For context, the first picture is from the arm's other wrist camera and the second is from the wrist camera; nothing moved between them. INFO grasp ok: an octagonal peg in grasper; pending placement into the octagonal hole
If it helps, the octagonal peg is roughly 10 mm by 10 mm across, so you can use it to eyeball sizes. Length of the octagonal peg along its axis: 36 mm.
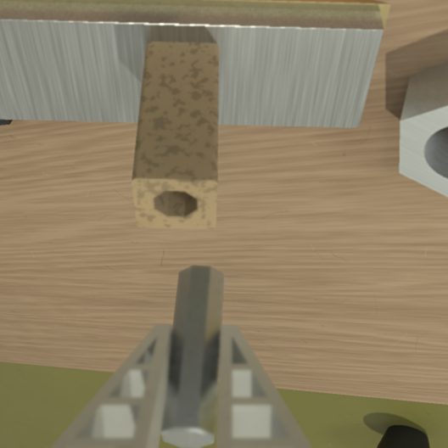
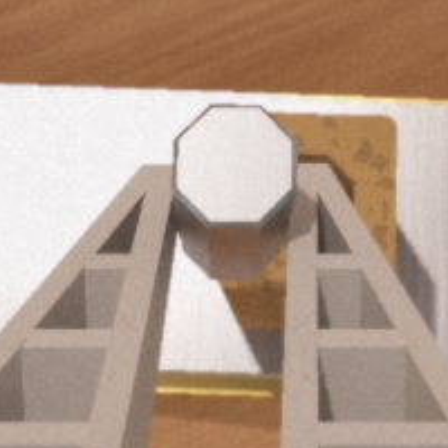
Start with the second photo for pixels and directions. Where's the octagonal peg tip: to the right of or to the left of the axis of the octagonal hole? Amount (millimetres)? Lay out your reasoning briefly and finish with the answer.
Tip at (232, 231), octagonal hole at (307, 199)
Gap along the axis ≈ 25.0 mm
Pushed straight in, it lands at (242, 263)
Its miss has a component of 64.9 px to the left
Scale that way ≈ 8.67 px/mm
Offset = 64.9 / 8.67 = 7.5 mm
So: Left, 7.5 mm

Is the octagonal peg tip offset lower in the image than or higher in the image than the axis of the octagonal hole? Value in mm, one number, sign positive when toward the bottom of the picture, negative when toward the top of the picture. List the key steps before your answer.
Tip at (232, 231), octagonal hole at (307, 199)
Gap along the axis ≈ 25.0 mm
Pushed straight in, it lands at (242, 263)
Its miss has a component of 63.8 px toward the bottom of the picture
Scale that way ≈ 8.76 px/mm
Offset = 63.8 / 8.76 = 7.3 mm
So: 7.3

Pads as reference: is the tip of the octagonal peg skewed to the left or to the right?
Left

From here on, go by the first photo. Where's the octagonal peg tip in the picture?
(202, 276)

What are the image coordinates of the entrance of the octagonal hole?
(175, 205)

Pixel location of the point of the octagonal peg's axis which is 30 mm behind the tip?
(190, 407)

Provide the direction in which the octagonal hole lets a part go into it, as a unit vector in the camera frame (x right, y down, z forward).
[0.00, -0.80, 0.60]

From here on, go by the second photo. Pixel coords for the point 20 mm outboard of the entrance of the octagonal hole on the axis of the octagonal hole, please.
(307, 167)

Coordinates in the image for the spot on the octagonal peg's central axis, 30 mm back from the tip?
(234, 178)

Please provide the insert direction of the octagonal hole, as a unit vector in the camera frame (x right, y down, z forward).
[0.00, 0.34, 0.94]

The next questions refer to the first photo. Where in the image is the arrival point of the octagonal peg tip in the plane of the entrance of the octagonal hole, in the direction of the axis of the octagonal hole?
(204, 187)
